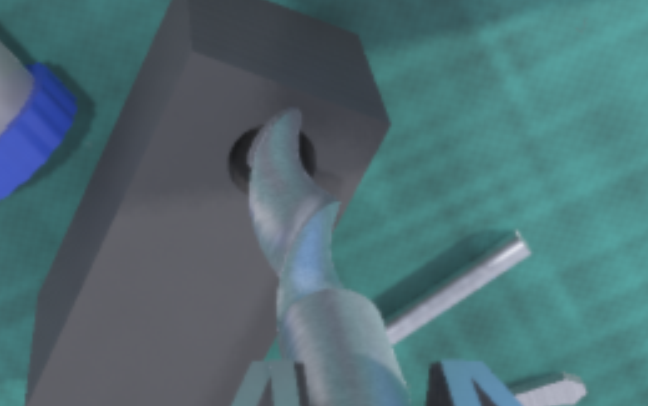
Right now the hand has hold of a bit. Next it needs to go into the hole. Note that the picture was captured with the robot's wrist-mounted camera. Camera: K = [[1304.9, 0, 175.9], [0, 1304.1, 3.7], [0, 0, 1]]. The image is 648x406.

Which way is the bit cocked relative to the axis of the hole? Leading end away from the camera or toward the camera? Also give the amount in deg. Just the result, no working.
Away, 4 degrees
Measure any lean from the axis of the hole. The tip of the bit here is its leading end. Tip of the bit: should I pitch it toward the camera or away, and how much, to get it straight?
Toward, 4°
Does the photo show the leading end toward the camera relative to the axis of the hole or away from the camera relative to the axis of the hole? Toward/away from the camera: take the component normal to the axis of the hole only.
Toward
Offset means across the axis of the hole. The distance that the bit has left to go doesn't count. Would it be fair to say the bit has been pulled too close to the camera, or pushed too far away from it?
pulled
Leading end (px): [274, 139]
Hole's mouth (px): [272, 162]
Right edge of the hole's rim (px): [316, 154]
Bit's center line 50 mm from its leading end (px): [329, 330]
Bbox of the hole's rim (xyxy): [227, 123, 316, 201]
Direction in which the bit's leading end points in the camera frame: [-0.05, -0.33, 0.94]
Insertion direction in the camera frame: [-0.02, -0.39, 0.92]
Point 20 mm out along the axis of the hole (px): [285, 237]
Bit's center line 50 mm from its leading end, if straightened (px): [317, 357]
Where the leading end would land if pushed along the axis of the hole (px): [274, 137]
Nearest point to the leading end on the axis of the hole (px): [272, 164]
